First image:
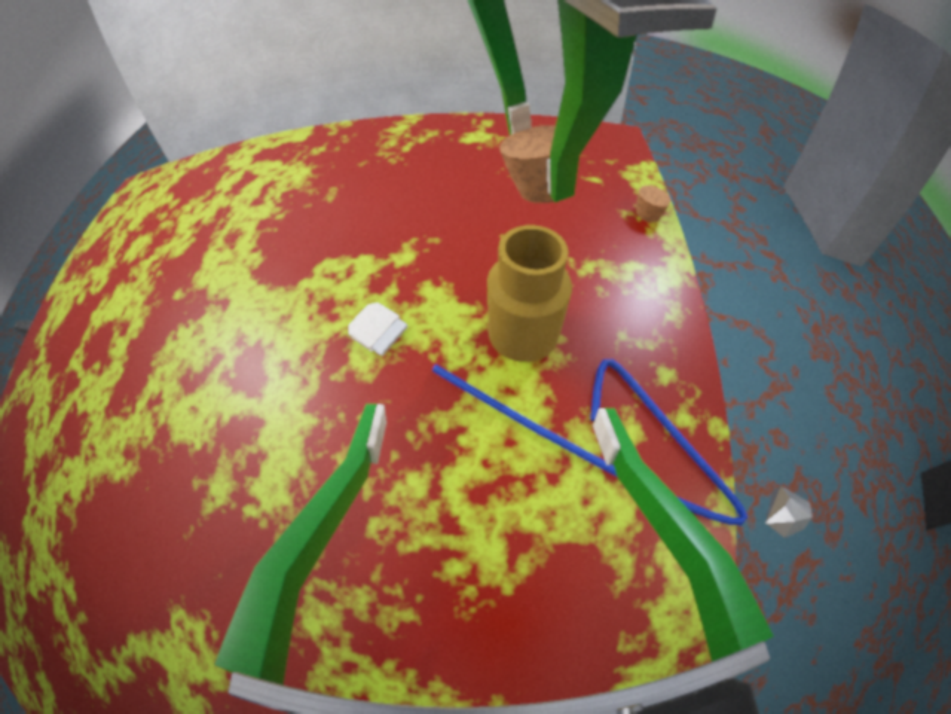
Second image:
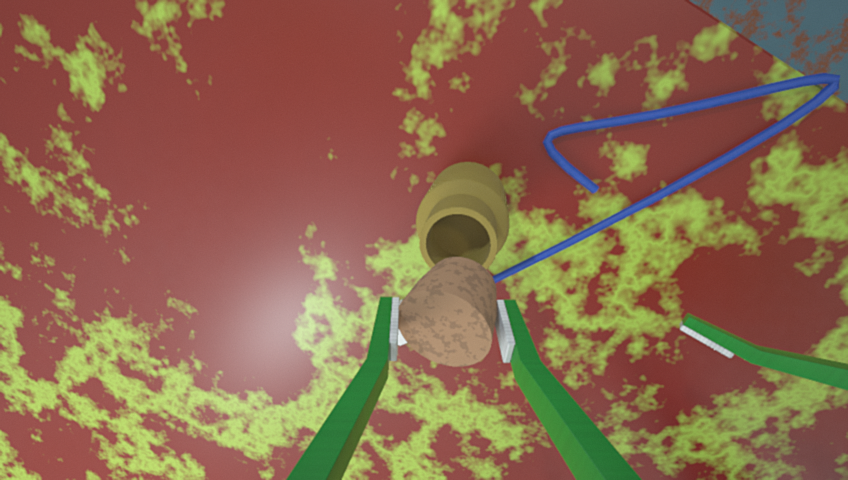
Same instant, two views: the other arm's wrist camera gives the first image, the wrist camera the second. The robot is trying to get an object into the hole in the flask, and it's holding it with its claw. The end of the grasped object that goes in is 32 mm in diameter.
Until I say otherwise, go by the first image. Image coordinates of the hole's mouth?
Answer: (533,248)

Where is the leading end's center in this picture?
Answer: (547,187)

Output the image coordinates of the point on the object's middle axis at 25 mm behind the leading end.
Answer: (537,141)

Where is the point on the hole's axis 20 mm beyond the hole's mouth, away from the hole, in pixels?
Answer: (536,222)

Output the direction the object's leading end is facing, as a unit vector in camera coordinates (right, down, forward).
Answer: [0.29, 0.55, 0.79]

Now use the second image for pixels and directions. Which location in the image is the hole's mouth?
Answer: (457,245)

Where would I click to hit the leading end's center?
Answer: (462,285)

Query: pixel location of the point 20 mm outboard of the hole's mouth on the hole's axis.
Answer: (454,260)

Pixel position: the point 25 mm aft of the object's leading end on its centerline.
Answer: (442,329)

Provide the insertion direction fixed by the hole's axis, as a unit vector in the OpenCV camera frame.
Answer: [0.14, -0.36, 0.92]

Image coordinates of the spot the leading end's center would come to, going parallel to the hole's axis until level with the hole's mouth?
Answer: (468,243)

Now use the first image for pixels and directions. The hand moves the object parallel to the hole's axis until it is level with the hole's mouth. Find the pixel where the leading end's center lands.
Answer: (539,253)

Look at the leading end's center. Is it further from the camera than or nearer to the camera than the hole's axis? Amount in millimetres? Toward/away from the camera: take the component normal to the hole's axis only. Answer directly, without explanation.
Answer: Nearer, 4 mm

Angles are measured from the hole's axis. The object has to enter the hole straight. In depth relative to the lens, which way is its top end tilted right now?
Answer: Away from the lens

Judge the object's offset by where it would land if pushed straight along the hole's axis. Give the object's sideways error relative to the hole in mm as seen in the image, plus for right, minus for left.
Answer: +4 mm

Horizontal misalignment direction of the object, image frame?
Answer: right

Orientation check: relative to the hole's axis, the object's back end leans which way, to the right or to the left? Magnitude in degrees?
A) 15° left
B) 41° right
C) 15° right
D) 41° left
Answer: A

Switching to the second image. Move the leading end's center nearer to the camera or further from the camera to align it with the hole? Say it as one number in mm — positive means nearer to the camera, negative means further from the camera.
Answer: -2

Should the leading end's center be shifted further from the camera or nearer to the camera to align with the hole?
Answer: Further
